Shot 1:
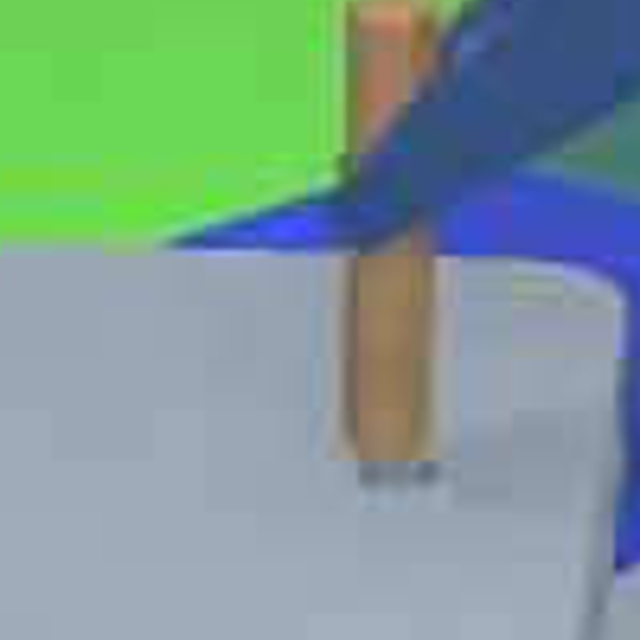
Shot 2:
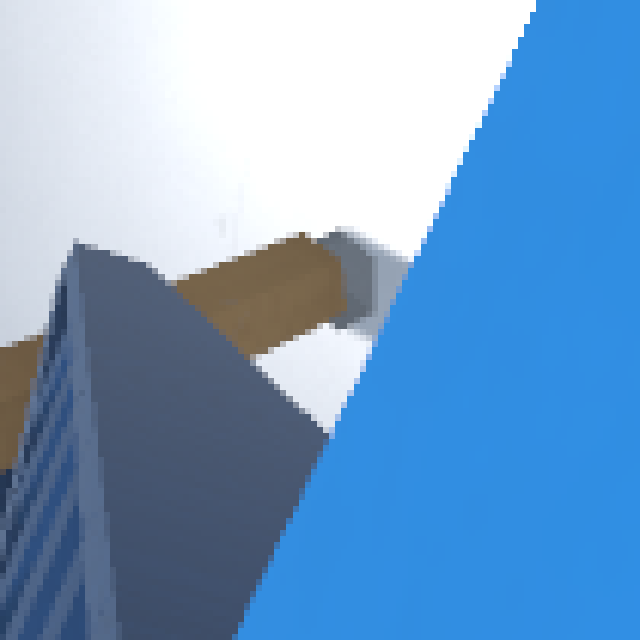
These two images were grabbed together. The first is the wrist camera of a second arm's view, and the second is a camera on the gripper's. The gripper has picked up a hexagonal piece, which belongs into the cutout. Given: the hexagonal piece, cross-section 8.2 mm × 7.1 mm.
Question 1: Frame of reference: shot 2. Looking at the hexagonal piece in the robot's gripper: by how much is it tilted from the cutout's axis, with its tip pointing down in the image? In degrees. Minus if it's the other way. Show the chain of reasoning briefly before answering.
Tip at (312, 279)
30 mm back along its center line: (56, 387)
If it were straight, that would be at (58, 342)
The difference has a component of 43.9 px down in the image
At about 14.92 px/mm, that's 43.9 / 14.92 = 2.9 mm
Its rear end leans asin(2.9 / 30) = 6° that way, so its tip points up in the image
=> -6
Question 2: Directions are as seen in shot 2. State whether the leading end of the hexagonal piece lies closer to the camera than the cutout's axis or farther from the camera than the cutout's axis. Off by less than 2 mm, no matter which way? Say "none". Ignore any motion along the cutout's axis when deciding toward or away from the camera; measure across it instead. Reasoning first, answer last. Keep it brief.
Shot 2: tip at (312, 279), cutout at (338, 279)
Shot 1: tip at (387, 444), cutout at (395, 472)
Let g be the gap along the axis, d the offset away from shot 2's camera, and s the offset downward in shot 2
s ≈ -0.5 mm
In shot 2 it looks 2.0 mm out along the axis: 0.59 g + 0.81 d = 2.0
In shot 1 it looks 2.6 mm out along the axis: 0.9 g - 0.28 d - 0.33 s = 2.6
Solving: g = 2.8 mm, d = 0.4 mm
=> none
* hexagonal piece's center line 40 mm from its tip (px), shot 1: (392, 43)
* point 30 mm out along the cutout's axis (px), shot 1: (389, 166)
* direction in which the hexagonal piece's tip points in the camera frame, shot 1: [-0.03, 0.90, 0.42]
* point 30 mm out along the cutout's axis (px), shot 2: (92, 342)
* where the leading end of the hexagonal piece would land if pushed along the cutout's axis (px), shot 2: (332, 274)
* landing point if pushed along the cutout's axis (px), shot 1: (387, 471)
